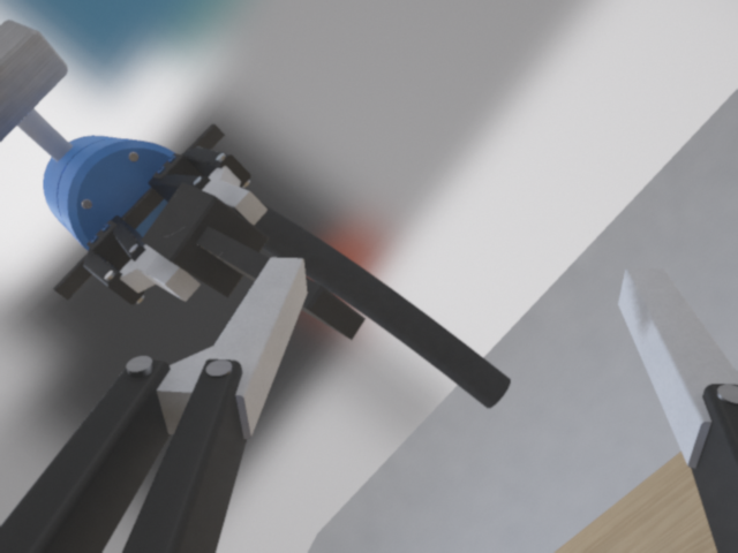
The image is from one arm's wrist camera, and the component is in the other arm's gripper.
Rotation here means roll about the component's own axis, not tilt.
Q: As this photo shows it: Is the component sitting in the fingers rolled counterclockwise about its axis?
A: yes
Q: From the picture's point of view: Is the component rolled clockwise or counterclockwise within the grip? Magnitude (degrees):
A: 8° counterclockwise
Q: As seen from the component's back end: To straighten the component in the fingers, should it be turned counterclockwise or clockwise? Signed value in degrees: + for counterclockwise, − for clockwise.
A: 8
